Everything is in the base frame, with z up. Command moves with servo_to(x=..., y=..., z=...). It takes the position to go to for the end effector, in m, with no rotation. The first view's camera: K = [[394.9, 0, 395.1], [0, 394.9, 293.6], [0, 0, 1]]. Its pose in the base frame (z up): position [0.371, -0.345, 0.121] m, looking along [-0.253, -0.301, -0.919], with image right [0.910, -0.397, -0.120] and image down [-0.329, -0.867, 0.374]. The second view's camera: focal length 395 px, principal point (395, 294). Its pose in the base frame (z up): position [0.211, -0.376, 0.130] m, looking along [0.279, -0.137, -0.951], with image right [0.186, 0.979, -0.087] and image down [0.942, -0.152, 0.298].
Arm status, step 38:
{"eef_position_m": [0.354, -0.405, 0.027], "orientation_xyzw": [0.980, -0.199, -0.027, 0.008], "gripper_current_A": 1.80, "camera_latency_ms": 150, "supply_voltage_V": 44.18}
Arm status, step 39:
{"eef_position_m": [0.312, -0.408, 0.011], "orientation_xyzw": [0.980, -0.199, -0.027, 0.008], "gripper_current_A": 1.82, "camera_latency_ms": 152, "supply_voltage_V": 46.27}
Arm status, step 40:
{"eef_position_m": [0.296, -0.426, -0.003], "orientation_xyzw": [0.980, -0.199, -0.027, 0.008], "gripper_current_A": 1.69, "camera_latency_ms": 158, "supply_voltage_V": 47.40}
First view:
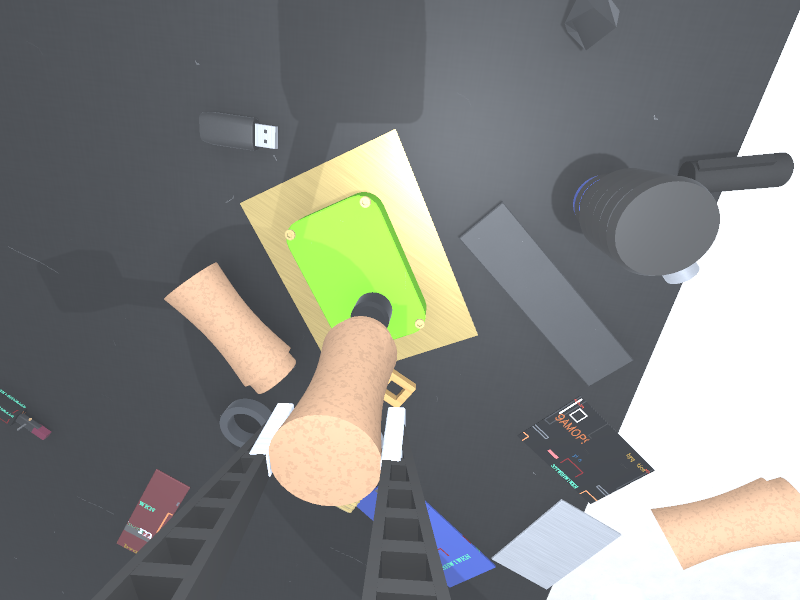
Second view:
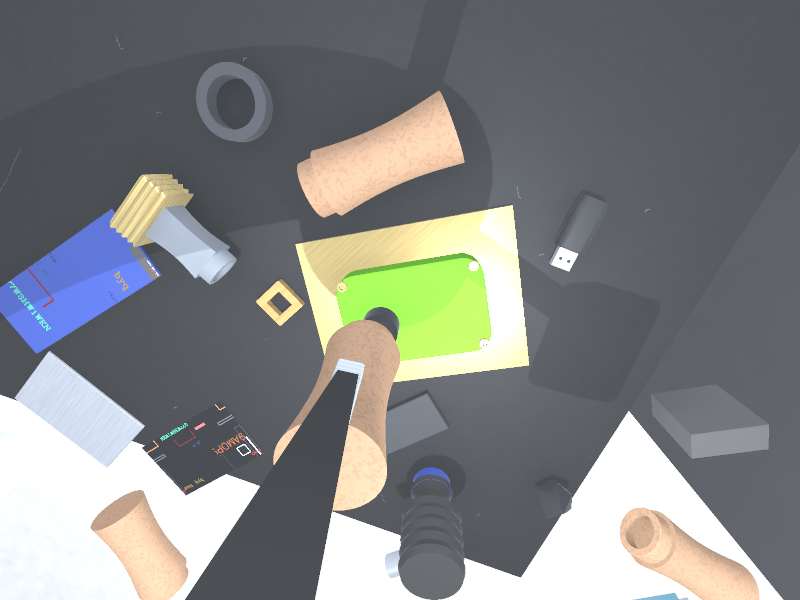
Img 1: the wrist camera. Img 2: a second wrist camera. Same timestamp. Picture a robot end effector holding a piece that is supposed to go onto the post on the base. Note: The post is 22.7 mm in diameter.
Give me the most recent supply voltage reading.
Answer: 47.40 V
